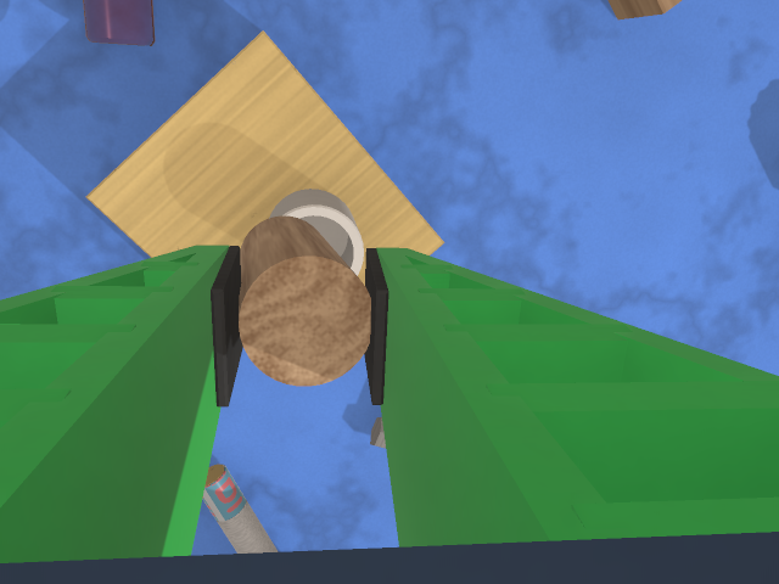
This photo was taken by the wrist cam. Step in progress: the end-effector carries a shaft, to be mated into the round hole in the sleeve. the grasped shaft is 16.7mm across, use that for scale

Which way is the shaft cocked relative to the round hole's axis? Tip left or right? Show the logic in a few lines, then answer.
Tip at (284, 259)
30 mm back along its center line: (298, 295)
If it were straight, that would be at (282, 318)
The difference has a component of 16.6 px right
At about 6.98 px/mm, that's 16.6 / 6.98 = 2.4 mm
Its rear end leans asin(2.4 / 30) = 5° that way, so its tip points left
Answer: Left
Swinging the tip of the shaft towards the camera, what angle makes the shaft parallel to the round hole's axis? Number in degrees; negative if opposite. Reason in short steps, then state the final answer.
Tip at (284, 259)
30 mm back along its center line: (298, 295)
If it were straight, that would be at (282, 318)
The difference has a component of 21.4 px towards the camera
At about 6.46 px/mm, that's 21.4 / 6.46 = 3.3 mm
Its rear end leans asin(3.3 / 30) = 6° that way, so its tip points away from the camera
Answer: 6
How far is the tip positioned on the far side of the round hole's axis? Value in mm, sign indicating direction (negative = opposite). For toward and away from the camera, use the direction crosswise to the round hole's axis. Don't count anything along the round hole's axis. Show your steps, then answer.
Tip at (284, 259), round hole at (314, 254)
Gap along the axis ≈ 16.2 mm
Pushed straight in, it lands at (285, 238)
Its miss has a component of 17.2 px towards the camera
Scale that way ≈ 4.53 px/mm
Offset = 17.2 / 4.53 = 3.8 mm
Answer: -3.8
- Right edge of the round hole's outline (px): (353, 252)
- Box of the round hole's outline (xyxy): [274, 215, 353, 291]
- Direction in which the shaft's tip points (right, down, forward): [-0.22, -0.22, 0.95]
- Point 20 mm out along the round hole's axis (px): (318, 283)
